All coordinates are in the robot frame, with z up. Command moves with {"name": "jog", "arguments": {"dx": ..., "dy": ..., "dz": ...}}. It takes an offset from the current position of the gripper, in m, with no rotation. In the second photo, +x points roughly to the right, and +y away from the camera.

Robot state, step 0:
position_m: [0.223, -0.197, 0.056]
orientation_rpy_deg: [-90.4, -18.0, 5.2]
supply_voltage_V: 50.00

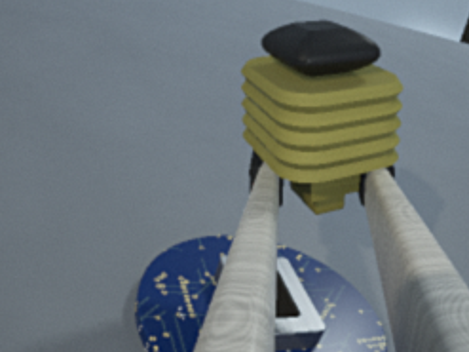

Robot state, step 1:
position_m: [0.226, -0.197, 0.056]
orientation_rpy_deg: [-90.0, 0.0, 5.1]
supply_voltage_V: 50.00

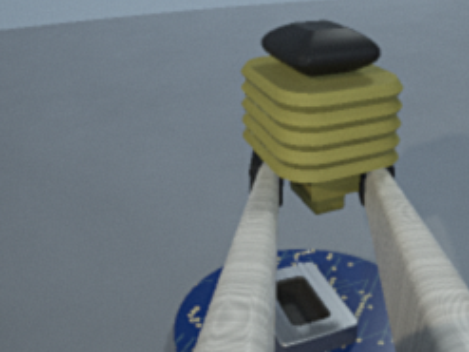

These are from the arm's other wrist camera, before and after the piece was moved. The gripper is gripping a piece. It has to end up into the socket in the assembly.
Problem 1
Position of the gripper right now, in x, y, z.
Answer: [0.226, -0.197, 0.056]
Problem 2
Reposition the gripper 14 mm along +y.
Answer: {"name": "jog", "arguments": {"dx": 0.000, "dy": 0.014, "dz": 0.000}}
